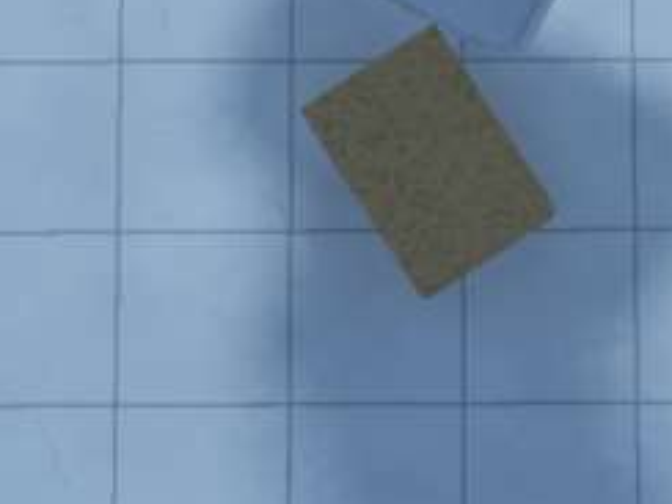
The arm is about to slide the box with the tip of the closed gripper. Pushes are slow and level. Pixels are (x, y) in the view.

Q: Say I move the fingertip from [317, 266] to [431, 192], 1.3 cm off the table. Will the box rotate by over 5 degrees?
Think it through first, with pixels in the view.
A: In the view, it goes mostly right.
The center of mass is at [430, 165].
The push's line passes below the center of mass.
Pushing right, below the center of mass, turns it counterclockwise.
Answer: Yes
